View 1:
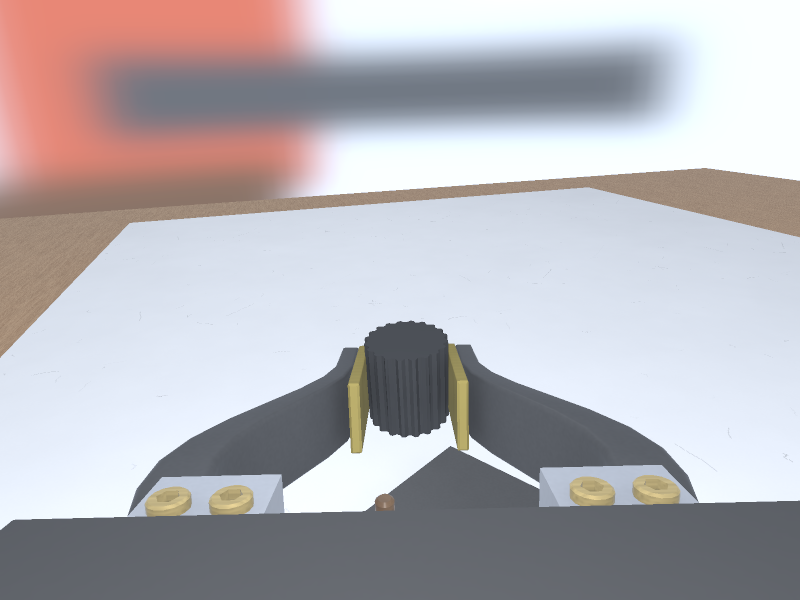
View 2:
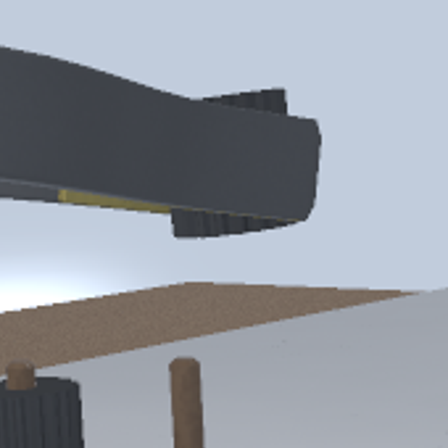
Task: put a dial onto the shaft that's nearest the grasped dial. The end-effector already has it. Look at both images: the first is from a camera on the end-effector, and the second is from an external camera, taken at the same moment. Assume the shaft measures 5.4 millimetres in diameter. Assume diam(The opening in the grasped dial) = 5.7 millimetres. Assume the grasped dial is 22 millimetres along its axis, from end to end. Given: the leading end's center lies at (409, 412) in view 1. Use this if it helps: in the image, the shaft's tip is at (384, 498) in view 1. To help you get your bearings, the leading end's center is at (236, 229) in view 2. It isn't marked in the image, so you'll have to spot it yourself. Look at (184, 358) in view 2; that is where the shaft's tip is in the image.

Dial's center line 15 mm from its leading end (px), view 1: (407, 364)
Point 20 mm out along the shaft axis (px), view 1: (381, 435)
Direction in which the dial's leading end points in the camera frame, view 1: [0.05, 0.91, 0.41]
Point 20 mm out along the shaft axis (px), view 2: (177, 244)
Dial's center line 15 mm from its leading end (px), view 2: (226, 140)
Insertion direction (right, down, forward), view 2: [0.07, 0.99, 0.11]
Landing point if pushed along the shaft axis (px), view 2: (243, 358)
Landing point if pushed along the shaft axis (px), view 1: (411, 479)
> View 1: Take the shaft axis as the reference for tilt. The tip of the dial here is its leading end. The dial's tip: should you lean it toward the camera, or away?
toward
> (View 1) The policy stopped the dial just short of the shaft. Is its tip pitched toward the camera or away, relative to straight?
Its tip is pitched away from the camera.
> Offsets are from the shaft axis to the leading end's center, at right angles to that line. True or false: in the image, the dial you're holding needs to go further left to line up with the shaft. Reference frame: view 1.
True
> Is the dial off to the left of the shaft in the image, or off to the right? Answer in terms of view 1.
It's off to the right.
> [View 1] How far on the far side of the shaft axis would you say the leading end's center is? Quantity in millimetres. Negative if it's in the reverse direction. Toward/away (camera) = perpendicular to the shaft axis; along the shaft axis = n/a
7.2
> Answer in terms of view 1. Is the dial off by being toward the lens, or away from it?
Away from the lens, 7.2 mm.
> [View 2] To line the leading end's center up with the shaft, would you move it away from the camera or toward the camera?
Away
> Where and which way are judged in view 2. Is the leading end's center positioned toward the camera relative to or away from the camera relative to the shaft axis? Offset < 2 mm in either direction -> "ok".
Toward
